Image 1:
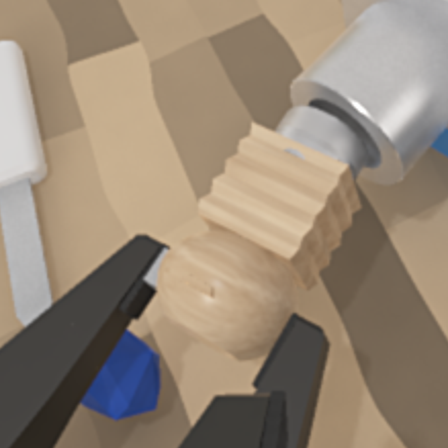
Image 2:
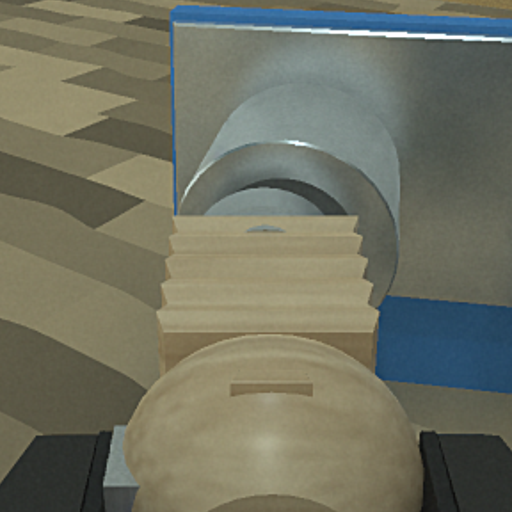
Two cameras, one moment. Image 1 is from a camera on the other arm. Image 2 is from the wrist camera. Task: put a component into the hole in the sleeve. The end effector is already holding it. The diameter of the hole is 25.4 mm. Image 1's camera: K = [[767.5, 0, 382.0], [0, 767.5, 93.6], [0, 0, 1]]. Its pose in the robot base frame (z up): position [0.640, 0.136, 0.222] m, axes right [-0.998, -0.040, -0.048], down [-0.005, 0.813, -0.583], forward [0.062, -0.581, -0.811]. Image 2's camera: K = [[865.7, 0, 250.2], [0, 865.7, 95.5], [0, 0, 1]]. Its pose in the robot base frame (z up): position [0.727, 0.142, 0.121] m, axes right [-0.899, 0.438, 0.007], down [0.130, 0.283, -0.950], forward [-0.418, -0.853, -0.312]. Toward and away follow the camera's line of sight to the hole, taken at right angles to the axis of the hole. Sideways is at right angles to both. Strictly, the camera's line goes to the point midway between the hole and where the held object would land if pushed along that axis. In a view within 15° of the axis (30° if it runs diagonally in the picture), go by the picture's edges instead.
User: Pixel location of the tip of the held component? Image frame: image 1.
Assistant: (329,133)
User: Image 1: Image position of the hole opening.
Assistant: (344,134)
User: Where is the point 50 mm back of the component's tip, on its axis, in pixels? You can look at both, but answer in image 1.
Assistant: (224,300)
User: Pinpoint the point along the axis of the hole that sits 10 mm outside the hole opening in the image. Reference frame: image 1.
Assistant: (319,160)
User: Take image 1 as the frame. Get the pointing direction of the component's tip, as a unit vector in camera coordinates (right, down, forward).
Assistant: [0.47, -0.78, 0.42]
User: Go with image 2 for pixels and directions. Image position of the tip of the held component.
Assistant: (263,248)
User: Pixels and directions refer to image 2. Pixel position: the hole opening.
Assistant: (284,246)
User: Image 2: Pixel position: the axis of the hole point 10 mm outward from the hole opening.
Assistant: (276,276)
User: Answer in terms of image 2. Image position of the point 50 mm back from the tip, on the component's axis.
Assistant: (269,489)
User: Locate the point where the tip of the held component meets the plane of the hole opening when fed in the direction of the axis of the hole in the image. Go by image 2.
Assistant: (265,242)
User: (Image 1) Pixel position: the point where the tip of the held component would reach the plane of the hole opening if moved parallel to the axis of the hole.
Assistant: (334,127)
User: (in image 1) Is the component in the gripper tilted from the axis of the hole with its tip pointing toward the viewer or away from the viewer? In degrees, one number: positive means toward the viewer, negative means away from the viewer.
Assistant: 0
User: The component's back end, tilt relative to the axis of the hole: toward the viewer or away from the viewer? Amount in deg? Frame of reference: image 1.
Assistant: 0°
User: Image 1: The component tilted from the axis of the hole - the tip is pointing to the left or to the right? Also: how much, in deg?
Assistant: Left, 11°
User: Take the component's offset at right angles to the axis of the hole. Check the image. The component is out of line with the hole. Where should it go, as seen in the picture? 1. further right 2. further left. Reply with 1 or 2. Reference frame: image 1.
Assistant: 1
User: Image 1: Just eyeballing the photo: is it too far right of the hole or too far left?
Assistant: It's too far left.
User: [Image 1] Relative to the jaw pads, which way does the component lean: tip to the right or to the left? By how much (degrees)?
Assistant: 0°
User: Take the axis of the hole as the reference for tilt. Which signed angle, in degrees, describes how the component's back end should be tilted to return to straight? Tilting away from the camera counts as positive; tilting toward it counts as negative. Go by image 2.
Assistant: -3°
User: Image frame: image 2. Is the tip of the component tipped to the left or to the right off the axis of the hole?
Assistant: Left
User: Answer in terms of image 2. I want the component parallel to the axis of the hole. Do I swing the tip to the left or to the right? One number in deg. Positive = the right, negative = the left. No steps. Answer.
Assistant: 10
